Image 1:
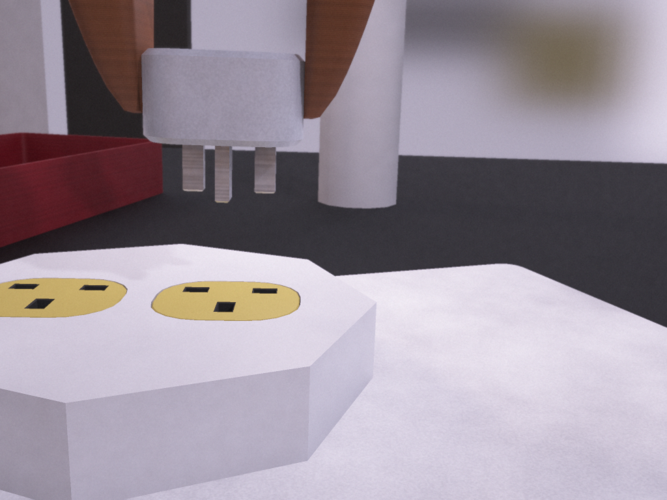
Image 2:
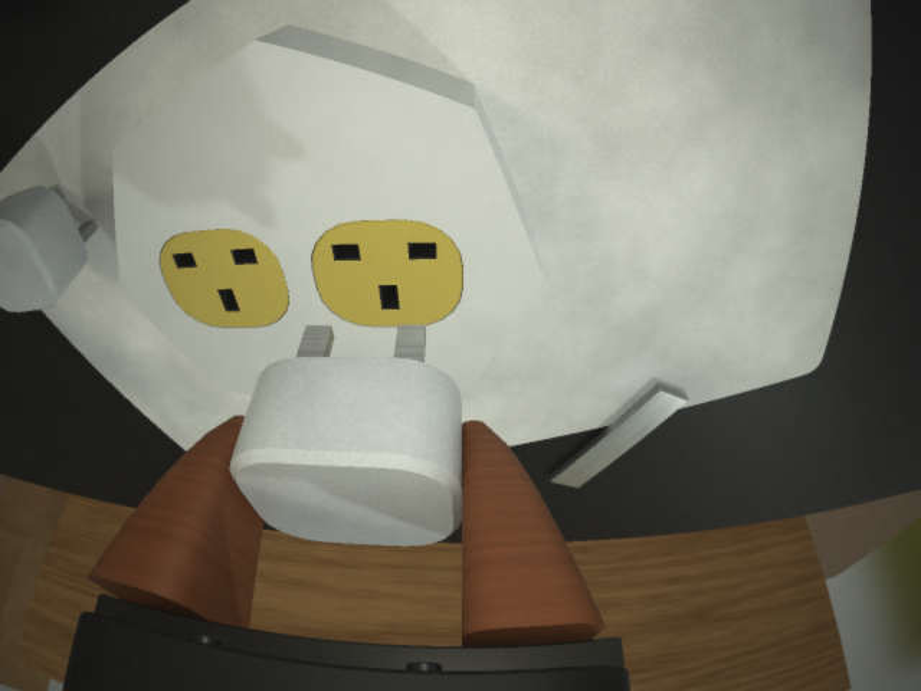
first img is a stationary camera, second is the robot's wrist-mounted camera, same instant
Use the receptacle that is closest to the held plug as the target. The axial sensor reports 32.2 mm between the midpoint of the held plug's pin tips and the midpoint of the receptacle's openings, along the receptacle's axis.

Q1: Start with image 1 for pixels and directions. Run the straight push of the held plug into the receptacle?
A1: Yes. It's lined up and straight, so guide it straight in.
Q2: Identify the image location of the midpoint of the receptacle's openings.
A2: x=227, y=299
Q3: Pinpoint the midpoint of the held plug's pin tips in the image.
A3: x=226, y=196
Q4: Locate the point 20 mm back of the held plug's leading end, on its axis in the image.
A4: x=226, y=128
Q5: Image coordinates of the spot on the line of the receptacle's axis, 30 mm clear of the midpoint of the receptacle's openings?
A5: x=227, y=203
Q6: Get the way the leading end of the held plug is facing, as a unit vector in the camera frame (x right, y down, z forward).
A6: [-0.04, 0.97, 0.23]
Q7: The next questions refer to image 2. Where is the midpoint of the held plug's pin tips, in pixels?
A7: x=370, y=357
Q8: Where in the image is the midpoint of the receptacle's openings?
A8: x=386, y=278
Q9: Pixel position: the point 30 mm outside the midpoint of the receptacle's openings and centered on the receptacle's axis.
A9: x=373, y=351
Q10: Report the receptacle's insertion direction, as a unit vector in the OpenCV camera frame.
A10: [0.00, -0.71, 0.71]
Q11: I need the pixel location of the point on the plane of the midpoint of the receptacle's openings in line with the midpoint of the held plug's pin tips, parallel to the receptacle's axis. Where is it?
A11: x=386, y=278
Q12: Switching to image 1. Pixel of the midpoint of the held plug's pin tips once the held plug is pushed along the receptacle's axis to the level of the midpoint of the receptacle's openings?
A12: x=226, y=299
